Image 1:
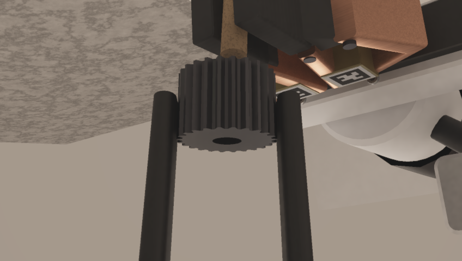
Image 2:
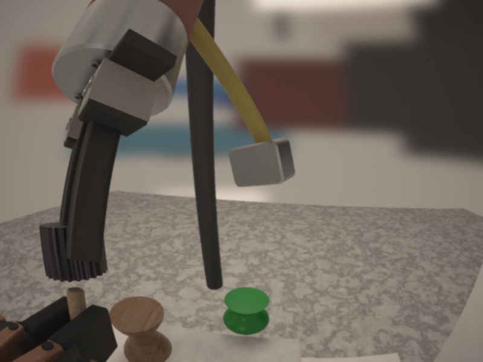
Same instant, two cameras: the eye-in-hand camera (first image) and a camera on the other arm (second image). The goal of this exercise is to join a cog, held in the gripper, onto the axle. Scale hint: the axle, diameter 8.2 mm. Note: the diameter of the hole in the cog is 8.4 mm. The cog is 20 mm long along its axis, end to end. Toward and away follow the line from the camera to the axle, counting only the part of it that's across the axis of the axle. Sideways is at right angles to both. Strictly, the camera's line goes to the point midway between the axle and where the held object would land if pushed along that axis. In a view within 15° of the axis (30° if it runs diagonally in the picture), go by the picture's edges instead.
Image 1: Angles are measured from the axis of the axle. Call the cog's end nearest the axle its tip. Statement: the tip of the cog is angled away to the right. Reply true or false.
false
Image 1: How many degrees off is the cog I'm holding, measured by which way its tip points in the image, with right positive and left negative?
-2.4°
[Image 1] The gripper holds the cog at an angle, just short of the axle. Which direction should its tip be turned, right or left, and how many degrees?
Right, 2.4 degrees
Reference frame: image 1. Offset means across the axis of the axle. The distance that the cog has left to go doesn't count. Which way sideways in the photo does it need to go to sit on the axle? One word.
right
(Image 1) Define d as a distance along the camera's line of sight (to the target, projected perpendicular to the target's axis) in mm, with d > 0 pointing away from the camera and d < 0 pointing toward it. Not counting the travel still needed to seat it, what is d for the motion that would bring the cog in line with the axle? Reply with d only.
1.7
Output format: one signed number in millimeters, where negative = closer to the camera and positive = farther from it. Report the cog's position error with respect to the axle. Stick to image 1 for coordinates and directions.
-1.7
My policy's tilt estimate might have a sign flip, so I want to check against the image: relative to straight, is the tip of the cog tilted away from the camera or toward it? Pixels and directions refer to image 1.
The tip is tilted toward the camera.
